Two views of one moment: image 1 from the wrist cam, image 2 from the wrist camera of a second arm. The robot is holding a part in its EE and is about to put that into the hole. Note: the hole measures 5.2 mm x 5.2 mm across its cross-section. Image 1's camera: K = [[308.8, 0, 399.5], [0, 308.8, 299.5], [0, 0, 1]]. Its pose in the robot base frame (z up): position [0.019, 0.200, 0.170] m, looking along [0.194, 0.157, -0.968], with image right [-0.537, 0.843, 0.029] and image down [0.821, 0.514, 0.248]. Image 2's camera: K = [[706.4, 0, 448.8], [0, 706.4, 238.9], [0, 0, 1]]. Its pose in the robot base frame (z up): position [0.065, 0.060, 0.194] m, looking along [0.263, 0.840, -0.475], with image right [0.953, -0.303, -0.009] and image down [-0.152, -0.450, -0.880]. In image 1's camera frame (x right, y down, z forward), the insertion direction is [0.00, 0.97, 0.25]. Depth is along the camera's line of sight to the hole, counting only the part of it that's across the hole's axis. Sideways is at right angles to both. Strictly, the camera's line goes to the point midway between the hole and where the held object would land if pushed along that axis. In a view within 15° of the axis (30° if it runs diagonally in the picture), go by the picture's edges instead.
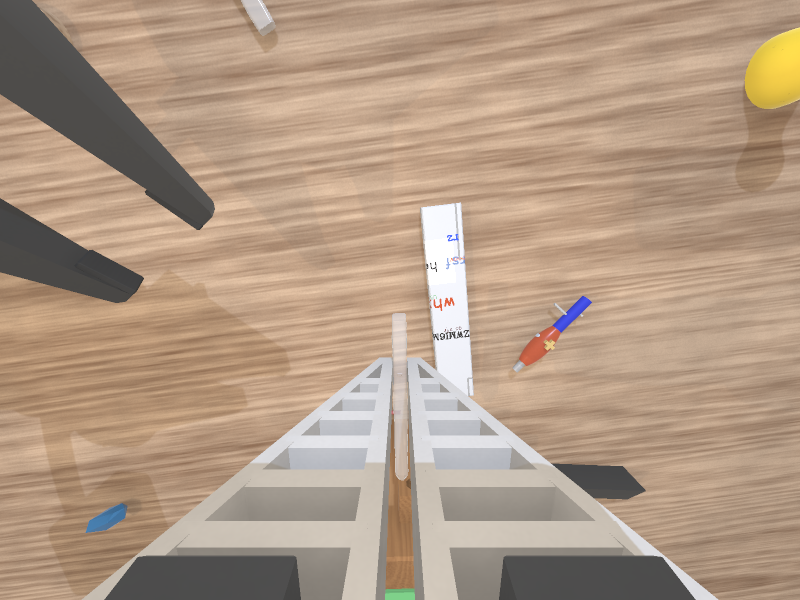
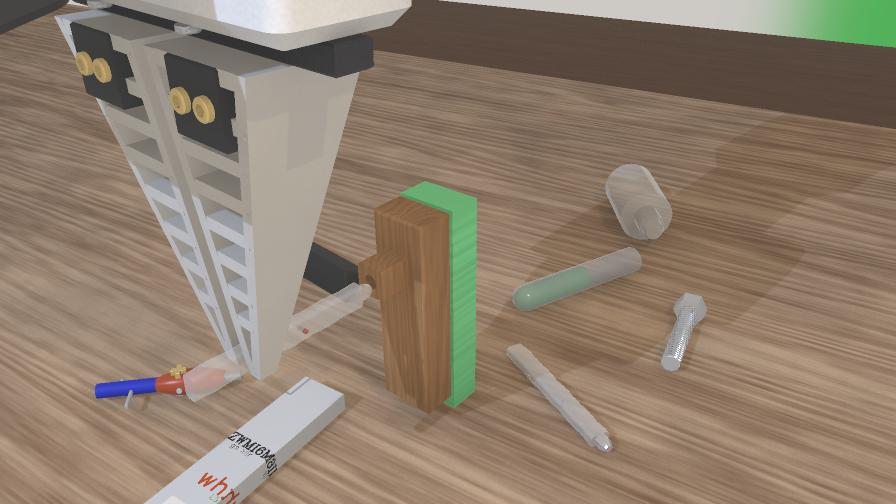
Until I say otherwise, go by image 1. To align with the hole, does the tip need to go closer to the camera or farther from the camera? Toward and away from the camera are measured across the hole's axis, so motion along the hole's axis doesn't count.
farther

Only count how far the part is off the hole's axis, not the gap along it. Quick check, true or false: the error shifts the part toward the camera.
True

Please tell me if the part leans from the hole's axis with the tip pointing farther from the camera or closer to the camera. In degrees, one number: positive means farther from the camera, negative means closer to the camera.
2

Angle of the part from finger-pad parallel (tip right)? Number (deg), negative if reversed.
1

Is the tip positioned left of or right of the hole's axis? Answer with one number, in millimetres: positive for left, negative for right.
4.4

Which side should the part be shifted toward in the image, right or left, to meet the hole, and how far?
Right, 4.4 mm

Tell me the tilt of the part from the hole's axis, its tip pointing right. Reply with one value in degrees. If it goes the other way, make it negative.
1

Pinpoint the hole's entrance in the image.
(412, 483)

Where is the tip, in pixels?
(401, 477)

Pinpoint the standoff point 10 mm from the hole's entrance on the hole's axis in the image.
(413, 462)

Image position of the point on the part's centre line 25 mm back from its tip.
(400, 423)

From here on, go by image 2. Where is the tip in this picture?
(369, 288)

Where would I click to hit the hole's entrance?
(370, 282)

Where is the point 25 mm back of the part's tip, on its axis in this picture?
(310, 320)

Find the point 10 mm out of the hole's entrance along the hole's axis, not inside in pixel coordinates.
(348, 294)

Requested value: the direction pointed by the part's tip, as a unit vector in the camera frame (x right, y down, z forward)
[0.63, -0.34, 0.70]

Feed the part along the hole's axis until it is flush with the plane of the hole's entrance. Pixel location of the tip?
(379, 282)

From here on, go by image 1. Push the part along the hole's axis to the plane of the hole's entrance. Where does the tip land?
(401, 487)
